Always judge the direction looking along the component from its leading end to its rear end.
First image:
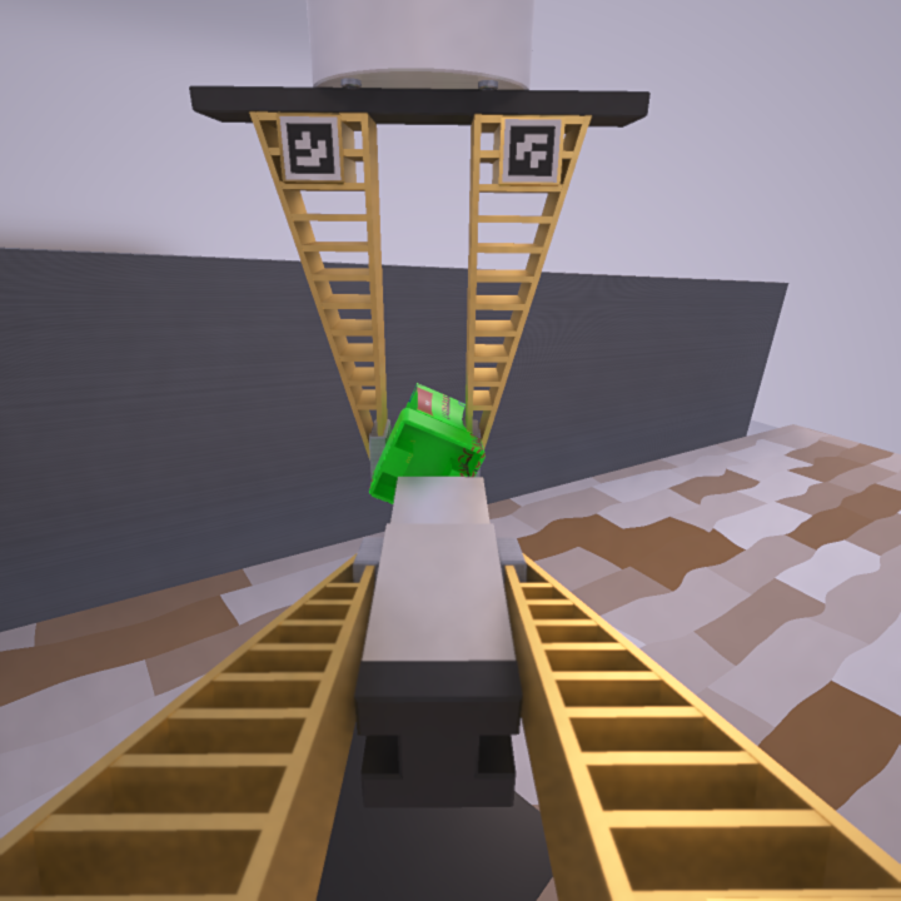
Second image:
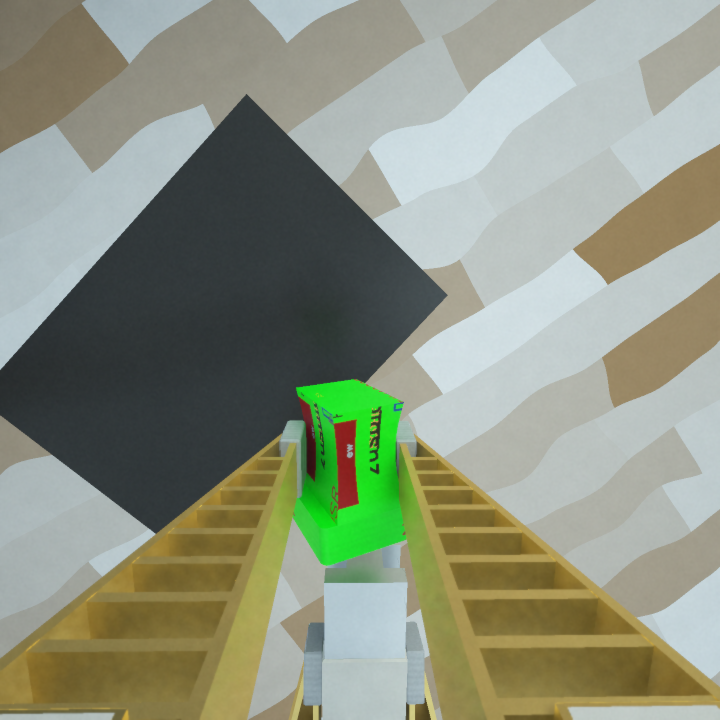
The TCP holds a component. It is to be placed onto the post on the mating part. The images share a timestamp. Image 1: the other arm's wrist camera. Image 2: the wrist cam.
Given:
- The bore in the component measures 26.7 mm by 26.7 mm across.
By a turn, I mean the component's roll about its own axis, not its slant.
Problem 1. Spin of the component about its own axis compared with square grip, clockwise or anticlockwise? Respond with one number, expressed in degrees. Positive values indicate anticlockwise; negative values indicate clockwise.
-25
